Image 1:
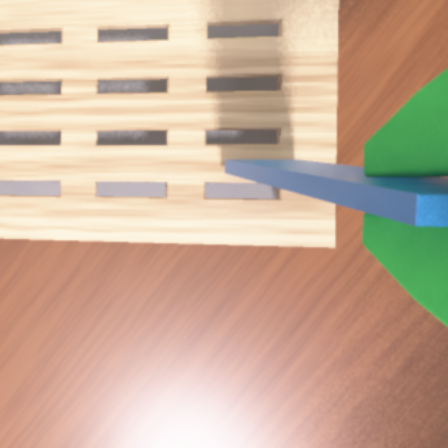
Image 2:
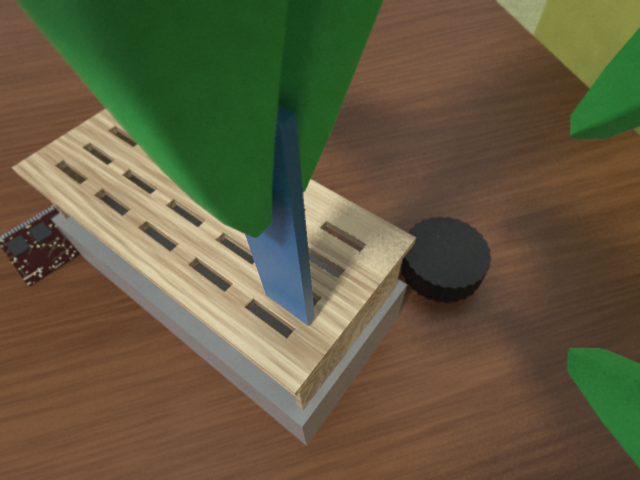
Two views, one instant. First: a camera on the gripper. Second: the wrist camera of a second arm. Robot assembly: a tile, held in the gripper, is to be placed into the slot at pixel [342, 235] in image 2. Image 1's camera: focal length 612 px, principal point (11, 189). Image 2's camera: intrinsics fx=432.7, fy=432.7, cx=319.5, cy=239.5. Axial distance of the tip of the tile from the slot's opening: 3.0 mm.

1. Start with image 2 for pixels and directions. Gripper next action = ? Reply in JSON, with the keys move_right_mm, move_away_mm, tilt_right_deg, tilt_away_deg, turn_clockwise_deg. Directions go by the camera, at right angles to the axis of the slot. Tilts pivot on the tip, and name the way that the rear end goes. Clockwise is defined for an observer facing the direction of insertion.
{"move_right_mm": 20.8, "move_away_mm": 31.5, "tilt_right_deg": 0, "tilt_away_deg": 6, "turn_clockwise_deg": 0}
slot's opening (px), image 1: (244, 28)
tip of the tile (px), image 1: (261, 166)
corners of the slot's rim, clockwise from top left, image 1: (207, 22), (282, 19), (282, 35), (206, 38)
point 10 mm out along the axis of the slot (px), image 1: (251, 19)
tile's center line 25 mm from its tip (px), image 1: (293, 172)
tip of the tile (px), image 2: (290, 306)
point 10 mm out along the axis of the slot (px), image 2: (343, 220)
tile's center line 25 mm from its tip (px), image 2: (283, 277)
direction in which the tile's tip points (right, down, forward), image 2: [0.02, 0.48, 0.88]
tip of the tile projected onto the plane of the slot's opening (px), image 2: (290, 310)
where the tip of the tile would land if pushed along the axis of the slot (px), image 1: (258, 166)
